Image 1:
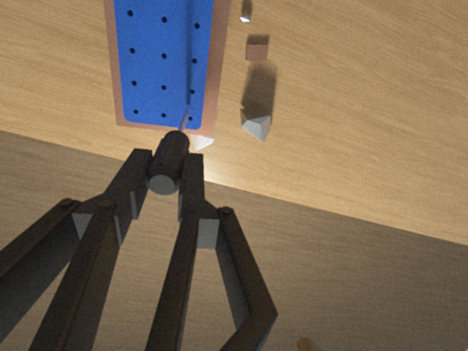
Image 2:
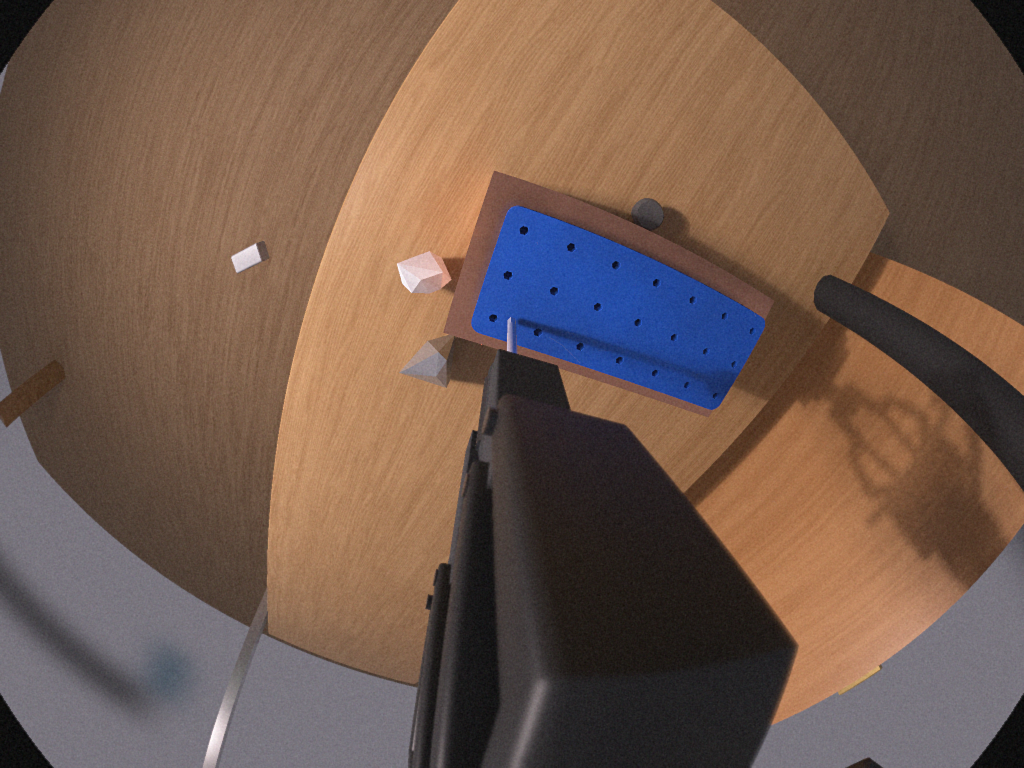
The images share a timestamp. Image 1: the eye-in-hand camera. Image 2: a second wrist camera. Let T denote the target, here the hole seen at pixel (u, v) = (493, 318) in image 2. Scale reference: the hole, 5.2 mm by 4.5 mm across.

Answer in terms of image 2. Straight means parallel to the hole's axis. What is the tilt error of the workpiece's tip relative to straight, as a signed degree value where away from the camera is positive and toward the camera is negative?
+2°
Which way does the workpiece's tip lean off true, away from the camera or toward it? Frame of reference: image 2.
Away
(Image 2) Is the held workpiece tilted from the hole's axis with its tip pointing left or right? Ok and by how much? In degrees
0 degrees
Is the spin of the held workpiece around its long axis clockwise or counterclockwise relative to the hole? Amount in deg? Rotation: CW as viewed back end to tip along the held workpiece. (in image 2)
Can't tell exactly from this view: somewhere between 7 degrees clockwise and 23 degrees counterclockwise. A closer look or another angle would help.
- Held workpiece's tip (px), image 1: x=187, y=109
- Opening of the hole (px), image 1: x=190, y=118
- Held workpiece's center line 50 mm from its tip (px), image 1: x=180, y=129
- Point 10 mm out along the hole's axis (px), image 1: x=189, y=122
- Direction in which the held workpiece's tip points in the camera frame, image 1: [-0.05, -0.55, 0.84]
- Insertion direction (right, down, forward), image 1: [-0.08, -0.55, 0.83]
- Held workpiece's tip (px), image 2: x=511, y=320
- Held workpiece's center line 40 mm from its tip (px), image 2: x=512, y=346
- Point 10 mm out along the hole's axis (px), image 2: x=492, y=324
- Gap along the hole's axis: 3 mm
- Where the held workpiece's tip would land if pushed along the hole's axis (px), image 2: x=511, y=319
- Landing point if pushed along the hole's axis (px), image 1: x=188, y=108
